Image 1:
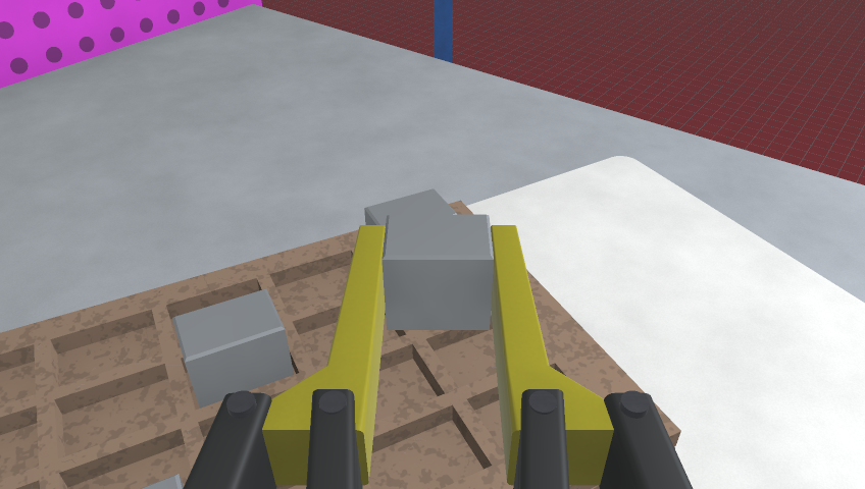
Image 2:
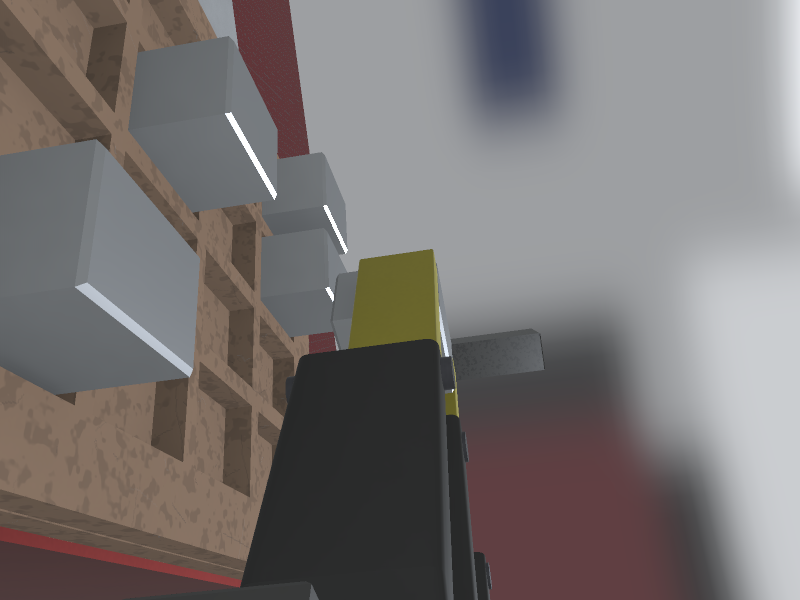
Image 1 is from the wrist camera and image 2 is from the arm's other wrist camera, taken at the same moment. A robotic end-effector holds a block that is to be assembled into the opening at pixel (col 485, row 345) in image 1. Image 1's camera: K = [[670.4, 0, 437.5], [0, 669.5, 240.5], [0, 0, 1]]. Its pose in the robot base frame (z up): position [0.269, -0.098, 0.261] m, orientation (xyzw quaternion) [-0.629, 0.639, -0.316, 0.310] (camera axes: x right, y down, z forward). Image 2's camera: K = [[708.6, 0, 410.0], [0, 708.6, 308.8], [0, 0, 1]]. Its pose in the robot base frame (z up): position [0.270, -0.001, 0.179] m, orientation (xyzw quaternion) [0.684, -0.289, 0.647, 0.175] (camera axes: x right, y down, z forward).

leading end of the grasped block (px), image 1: (438,307)
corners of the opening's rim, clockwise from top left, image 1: (425,339), (508,308), (546,352), (459,387)
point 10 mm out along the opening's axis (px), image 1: (487,319)
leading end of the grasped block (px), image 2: (345,339)
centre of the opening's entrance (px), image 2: (278,373)
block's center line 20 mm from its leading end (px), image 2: (434,327)
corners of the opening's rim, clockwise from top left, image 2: (260,315), (294,356), (294,427), (258,393)
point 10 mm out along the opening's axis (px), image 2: (318,368)
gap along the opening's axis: 20 mm
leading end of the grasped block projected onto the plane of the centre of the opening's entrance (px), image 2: (257,351)
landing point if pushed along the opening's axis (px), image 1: (438,363)
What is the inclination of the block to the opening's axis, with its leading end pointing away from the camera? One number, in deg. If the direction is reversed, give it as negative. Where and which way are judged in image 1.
0
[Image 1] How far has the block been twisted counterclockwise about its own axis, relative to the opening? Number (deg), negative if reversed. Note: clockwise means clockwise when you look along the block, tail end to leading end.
-27
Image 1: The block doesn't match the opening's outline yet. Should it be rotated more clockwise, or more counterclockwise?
It should be rotated more counterclockwise.
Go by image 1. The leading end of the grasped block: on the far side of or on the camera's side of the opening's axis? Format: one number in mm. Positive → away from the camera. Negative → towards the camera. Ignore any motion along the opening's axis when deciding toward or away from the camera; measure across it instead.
-7
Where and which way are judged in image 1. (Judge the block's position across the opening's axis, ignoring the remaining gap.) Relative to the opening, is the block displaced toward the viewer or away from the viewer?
Toward the viewer
